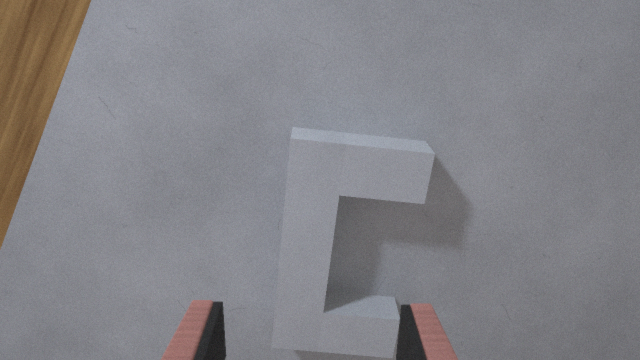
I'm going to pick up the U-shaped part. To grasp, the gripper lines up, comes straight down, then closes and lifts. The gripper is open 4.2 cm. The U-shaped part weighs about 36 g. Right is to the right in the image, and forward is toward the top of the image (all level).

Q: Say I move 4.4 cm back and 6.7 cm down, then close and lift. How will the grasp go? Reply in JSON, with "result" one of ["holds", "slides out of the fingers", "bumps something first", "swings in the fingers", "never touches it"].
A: {"result": "bumps something first"}

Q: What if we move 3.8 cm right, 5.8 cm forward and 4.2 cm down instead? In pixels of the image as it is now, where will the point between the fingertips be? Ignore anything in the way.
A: (446, 62)

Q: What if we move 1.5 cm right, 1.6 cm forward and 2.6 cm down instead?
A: (363, 223)
